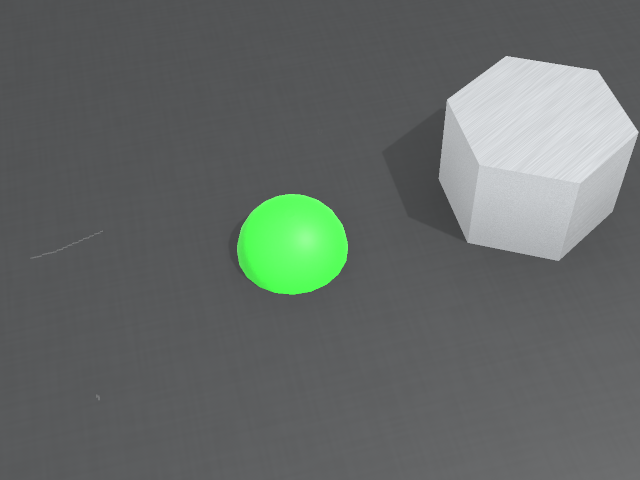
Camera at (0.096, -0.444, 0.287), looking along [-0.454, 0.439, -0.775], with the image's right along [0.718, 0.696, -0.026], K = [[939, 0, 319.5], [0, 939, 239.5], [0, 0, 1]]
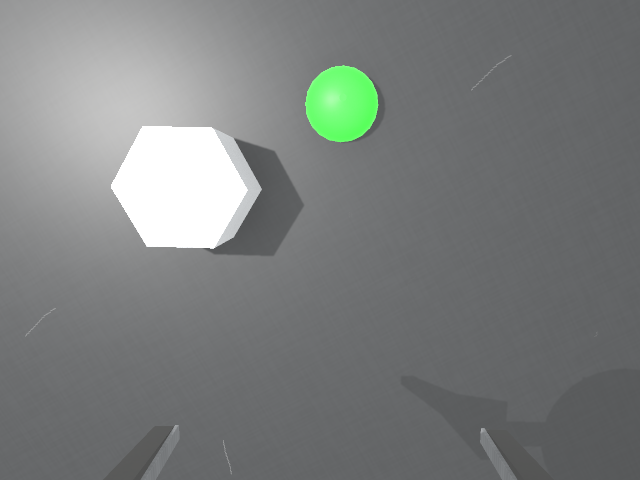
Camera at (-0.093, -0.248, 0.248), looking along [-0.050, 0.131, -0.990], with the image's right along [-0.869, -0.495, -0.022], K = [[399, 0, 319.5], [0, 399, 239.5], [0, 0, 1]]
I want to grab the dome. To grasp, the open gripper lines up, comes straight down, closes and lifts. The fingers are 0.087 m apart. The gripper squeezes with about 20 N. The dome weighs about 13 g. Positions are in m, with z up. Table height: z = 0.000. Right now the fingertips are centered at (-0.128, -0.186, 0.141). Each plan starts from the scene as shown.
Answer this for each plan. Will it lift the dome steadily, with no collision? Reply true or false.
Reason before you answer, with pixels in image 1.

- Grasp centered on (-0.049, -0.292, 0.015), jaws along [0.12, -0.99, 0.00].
Open fingertips: (269, 342) and (410, 190)
Their height above the table: 0.015 m
Way in: clear.
Between the pads: nothing. They close 0.009 m to the side of it.
Answer: false

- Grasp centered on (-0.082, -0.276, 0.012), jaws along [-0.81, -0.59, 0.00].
Open fingertips: (202, 189) and (421, 207)
Their height above the table: 0.012 m
Way in: clear.
The fingers overlap it by 0.004 m from their tips.
They only catch its edge, so the first finger pushes it aside.
Answer: false
